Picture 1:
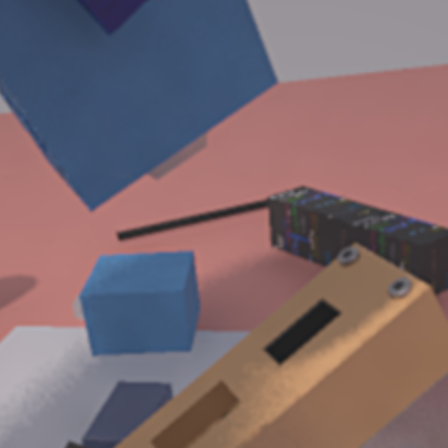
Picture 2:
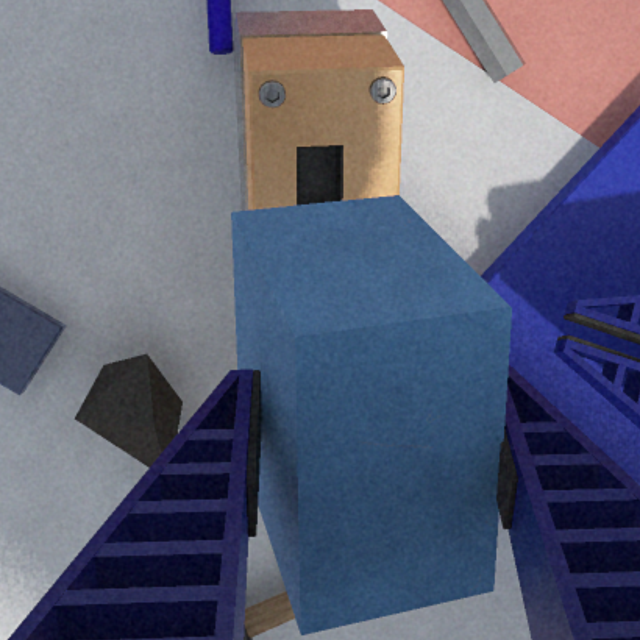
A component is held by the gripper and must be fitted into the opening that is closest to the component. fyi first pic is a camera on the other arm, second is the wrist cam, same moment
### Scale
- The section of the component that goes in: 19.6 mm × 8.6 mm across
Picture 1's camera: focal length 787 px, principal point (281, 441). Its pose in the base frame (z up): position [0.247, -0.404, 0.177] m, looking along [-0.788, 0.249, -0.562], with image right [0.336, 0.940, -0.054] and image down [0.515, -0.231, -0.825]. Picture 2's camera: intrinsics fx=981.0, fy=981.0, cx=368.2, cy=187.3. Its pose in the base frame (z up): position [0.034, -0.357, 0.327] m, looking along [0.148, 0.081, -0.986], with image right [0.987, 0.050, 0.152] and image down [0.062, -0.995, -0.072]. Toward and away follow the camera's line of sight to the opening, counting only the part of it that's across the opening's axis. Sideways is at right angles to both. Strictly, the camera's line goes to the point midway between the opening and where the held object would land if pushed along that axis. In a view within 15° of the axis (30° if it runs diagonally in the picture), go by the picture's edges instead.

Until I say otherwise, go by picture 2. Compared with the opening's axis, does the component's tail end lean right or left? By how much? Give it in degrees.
Right, 9 deg
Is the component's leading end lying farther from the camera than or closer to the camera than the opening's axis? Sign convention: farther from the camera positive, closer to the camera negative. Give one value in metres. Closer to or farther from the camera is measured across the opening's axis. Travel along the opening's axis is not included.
-0.002
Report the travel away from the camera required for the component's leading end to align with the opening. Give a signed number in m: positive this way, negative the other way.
0.002
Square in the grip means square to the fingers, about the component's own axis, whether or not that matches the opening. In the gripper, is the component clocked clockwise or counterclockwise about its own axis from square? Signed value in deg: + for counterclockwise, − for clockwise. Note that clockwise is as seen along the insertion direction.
1
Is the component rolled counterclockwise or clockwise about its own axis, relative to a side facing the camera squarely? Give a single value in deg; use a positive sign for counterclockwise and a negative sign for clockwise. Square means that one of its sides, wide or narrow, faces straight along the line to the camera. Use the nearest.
-26
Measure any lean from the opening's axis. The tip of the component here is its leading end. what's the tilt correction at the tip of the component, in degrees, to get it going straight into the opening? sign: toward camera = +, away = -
+4°
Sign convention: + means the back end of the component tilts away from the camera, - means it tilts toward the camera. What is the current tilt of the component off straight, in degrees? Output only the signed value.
-4
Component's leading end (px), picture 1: (176, 159)
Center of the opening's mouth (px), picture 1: (301, 331)
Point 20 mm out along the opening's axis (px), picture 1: (266, 280)
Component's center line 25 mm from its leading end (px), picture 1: (126, 64)
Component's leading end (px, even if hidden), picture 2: (306, 305)
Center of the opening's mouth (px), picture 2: (319, 187)
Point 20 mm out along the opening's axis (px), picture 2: (329, 222)
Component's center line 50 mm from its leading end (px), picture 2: (384, 442)
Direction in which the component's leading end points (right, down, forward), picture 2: [-0.30, -0.32, 0.90]
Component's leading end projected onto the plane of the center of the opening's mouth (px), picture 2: (282, 188)
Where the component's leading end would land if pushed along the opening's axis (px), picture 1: (287, 318)
